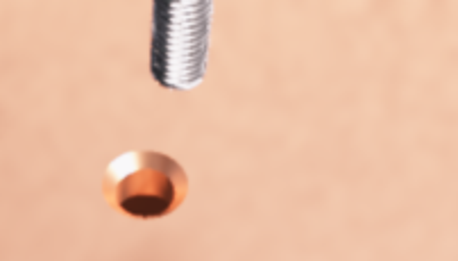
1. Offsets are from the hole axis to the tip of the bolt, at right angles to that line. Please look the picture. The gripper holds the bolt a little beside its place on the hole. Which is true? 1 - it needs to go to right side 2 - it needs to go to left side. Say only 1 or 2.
2
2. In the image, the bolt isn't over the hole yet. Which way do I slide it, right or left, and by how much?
Left, 2.6 mm
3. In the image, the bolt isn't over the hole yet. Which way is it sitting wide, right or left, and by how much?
Right, 2.6 mm
